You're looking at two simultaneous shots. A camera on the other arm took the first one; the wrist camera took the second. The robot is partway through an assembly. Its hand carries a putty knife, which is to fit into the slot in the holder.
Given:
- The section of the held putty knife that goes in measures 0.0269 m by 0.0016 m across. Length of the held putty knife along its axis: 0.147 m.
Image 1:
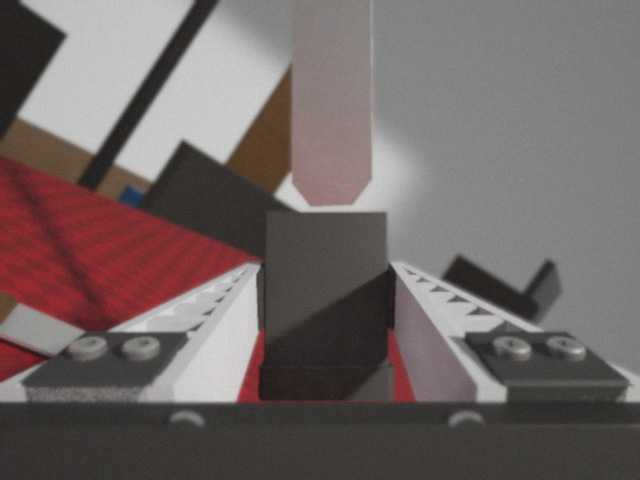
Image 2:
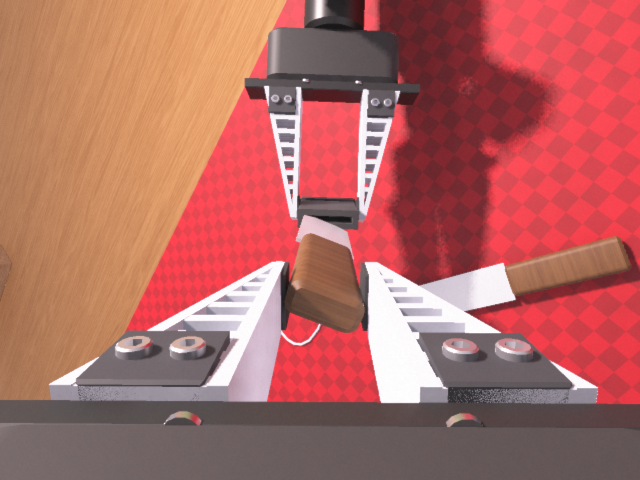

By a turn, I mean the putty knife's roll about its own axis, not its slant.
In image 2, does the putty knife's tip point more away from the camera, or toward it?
away
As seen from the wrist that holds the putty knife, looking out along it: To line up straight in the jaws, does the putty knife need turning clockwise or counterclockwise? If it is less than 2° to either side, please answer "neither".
counterclockwise
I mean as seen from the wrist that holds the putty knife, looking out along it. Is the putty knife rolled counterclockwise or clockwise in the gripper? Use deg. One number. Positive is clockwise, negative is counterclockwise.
21
